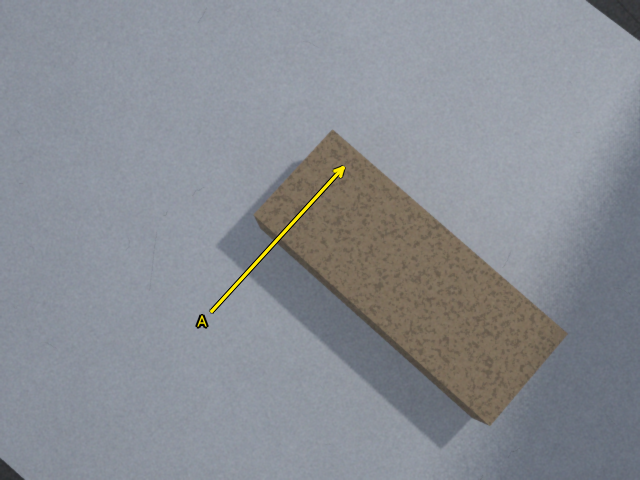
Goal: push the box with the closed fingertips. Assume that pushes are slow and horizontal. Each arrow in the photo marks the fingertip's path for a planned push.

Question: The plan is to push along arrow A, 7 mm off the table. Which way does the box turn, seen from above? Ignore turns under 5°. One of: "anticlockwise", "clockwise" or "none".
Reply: clockwise

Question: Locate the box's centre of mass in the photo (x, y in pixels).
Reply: (404, 277)
